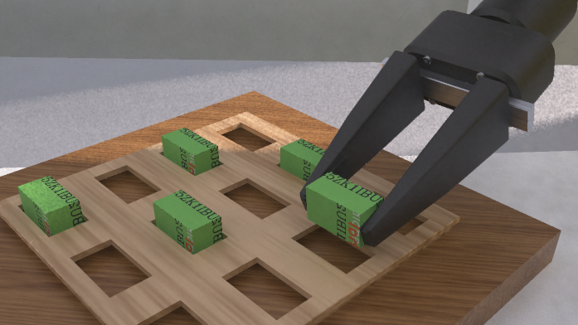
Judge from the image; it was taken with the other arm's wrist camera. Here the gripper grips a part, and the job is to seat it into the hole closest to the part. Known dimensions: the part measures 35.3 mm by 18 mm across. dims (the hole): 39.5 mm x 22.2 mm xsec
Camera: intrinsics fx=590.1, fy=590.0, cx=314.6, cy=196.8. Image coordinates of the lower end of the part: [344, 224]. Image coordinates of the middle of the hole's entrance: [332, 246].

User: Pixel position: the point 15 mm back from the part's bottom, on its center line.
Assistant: [344, 201]
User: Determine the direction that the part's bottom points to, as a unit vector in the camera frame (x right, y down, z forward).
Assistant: [0.04, 0.80, 0.59]
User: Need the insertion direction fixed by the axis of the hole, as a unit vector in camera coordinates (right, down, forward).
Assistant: [-0.02, 0.84, 0.54]
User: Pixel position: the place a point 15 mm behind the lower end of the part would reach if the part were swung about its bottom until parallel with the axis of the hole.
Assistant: [346, 200]
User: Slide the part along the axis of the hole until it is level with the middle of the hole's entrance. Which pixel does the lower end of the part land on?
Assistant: [343, 240]
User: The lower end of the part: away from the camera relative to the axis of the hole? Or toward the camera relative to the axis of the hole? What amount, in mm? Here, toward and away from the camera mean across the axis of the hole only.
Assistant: away, 5.3 mm
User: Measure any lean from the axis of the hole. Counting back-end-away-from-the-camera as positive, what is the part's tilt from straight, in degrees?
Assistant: -3.8 degrees
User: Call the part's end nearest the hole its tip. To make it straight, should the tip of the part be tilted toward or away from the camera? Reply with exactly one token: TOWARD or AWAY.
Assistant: TOWARD
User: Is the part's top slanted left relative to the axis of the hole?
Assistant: yes
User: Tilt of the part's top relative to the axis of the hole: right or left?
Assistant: left
